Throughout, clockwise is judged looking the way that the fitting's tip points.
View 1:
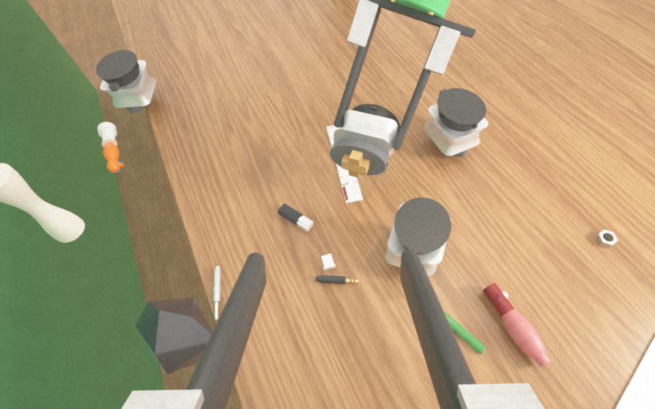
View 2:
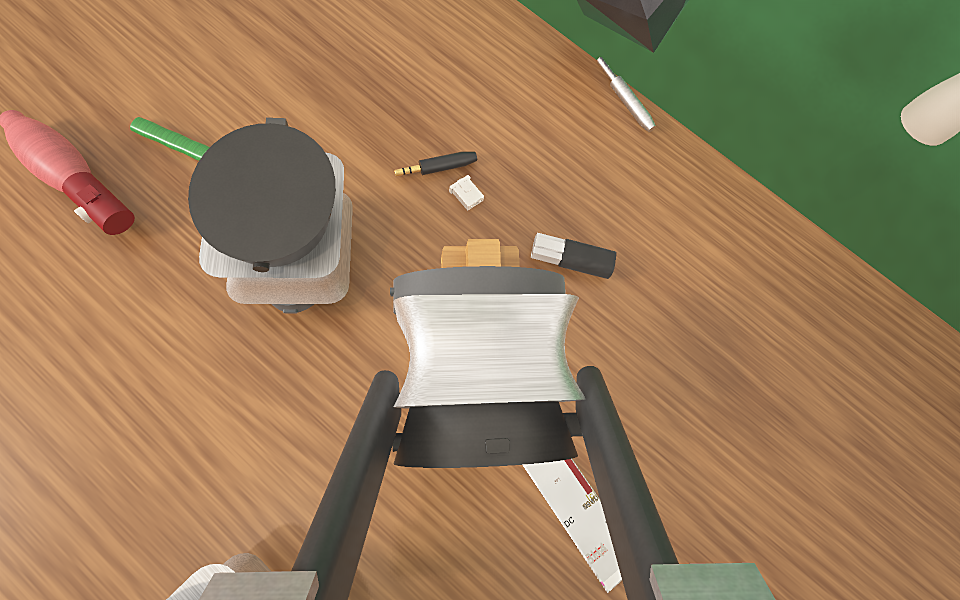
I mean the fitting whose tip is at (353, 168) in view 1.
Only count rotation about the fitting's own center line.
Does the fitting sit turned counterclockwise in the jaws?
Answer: No
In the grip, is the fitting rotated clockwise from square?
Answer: Yes
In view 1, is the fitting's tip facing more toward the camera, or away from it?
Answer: Toward
